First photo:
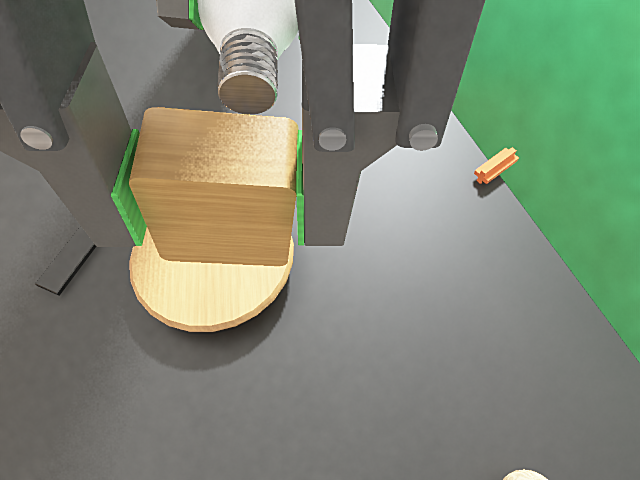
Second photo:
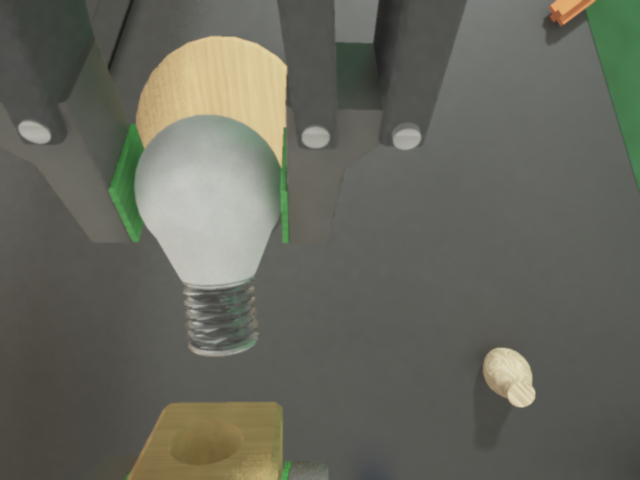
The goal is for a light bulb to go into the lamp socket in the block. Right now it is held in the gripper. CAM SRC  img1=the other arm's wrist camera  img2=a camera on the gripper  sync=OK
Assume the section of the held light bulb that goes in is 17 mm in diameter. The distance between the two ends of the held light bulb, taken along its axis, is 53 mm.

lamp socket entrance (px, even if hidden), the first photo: (222, 160)
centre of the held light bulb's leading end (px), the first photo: (247, 95)
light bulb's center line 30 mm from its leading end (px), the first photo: (250, 22)
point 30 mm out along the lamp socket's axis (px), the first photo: (232, 72)
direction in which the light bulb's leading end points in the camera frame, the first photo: [0.05, 0.89, -0.45]
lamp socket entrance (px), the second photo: (206, 441)
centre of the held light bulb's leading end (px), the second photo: (223, 342)
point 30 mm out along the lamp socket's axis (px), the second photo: (202, 325)
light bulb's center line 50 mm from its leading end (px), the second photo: (207, 128)
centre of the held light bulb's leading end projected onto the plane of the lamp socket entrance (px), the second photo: (226, 434)
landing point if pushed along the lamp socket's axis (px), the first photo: (240, 167)

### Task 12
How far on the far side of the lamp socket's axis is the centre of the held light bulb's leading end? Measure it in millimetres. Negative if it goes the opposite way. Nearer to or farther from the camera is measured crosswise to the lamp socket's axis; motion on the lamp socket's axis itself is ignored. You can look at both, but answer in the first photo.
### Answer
2.1

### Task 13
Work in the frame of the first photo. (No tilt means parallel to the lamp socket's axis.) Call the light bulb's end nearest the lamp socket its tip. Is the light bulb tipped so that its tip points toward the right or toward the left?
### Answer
Its tip points toward the right.

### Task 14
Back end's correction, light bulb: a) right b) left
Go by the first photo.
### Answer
a

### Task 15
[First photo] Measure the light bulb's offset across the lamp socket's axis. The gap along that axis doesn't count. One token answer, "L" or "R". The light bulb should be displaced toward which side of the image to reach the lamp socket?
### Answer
L

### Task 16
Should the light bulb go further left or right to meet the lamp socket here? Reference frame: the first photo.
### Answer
left
